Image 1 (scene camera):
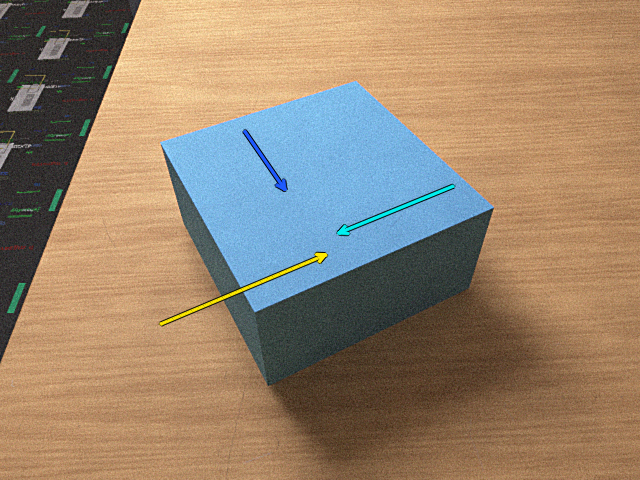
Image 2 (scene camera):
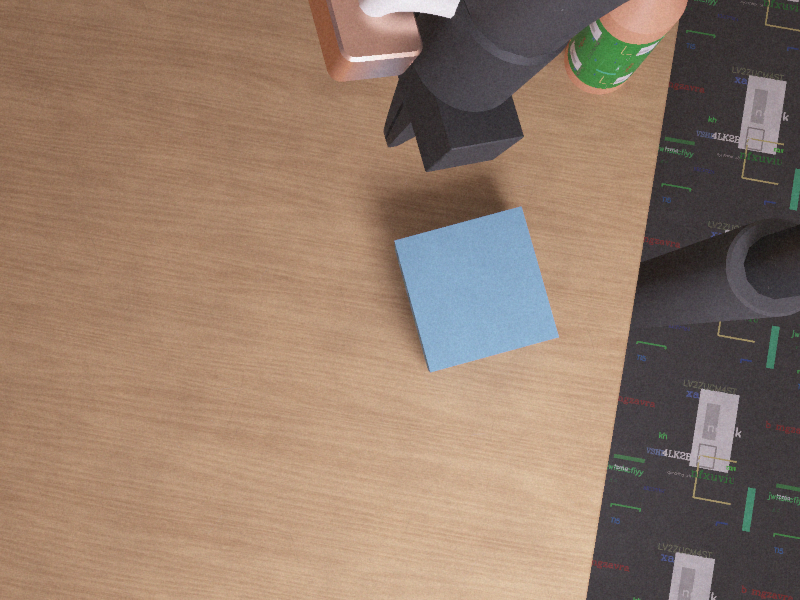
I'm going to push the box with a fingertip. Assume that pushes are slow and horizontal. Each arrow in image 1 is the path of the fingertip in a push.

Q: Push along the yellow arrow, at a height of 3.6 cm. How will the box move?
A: It slides, and turns counterclockwise by about 20° (seen from above).
